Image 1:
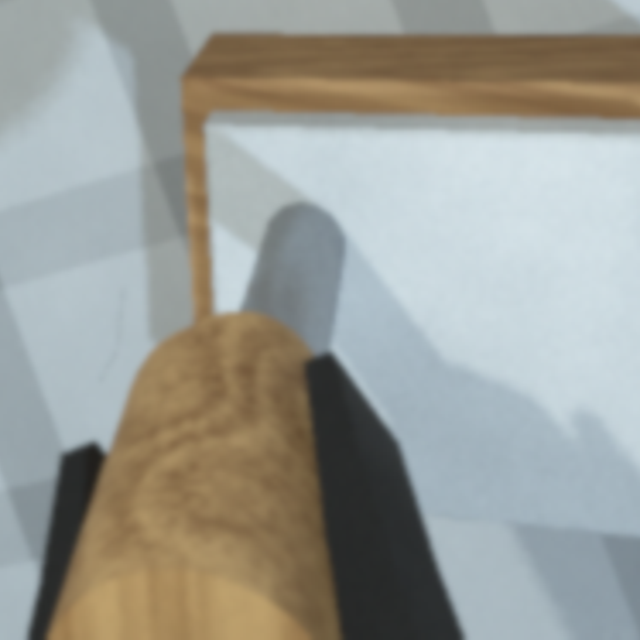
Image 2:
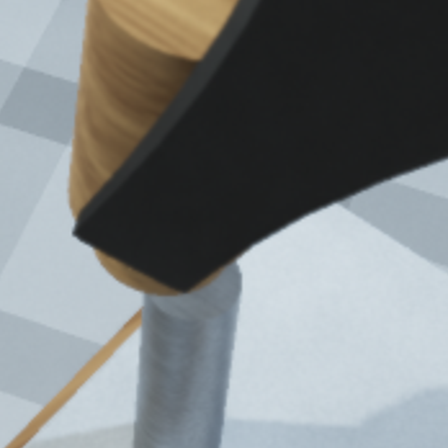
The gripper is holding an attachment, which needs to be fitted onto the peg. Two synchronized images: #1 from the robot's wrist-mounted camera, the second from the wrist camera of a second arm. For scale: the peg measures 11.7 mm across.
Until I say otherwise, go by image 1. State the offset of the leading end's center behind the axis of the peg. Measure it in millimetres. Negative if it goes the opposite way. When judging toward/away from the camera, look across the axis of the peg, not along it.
-3
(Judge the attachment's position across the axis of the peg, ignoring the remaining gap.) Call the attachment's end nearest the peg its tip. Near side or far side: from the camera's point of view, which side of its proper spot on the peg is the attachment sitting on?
Near side
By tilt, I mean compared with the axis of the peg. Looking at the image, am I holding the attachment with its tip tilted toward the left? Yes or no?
Yes
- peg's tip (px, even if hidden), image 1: [269, 391]
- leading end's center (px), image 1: [246, 384]
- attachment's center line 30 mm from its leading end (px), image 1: [213, 584]
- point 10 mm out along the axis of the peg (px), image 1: [257, 442]
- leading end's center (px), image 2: [161, 238]
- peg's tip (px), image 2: [193, 279]
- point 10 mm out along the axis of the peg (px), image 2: [198, 229]
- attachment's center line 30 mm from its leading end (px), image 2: [189, 67]
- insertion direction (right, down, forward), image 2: [-0.03, 0.67, 0.74]
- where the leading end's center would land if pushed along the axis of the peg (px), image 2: [158, 269]
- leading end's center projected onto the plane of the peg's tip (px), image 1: [254, 355]
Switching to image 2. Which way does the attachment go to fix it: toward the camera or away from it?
Toward the camera, 1 mm.
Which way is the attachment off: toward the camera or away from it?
Away from the camera, 1 mm.
